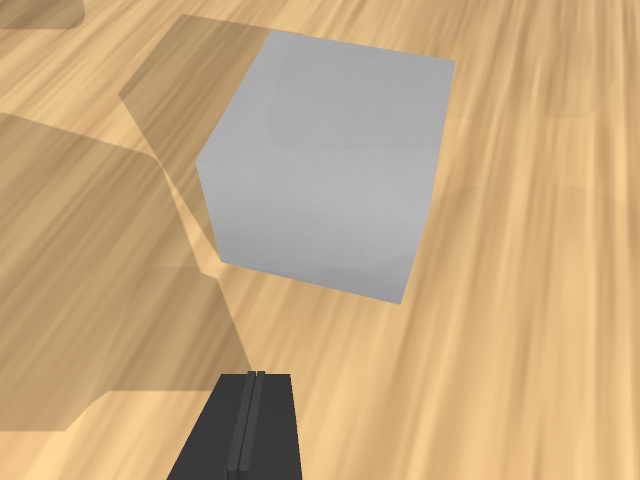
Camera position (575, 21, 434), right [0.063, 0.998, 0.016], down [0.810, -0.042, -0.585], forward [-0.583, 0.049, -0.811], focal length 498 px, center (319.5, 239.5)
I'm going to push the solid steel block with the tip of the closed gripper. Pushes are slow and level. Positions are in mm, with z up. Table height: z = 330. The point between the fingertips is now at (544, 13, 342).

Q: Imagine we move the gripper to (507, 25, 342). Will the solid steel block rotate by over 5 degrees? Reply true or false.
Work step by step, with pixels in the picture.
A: The push goes from (257, 400) to (311, 236).
In the picture, it goes mostly up.
The center of mass is at (334, 164). Projected to the push's height, it's at (333, 181).
The push's line passes through the center of mass.
Pushing up, through the center of mass, slides it with almost no turn.
Answer: false

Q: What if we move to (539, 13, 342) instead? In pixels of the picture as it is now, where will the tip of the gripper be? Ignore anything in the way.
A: (257, 373)

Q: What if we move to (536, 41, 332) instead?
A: (393, 368)
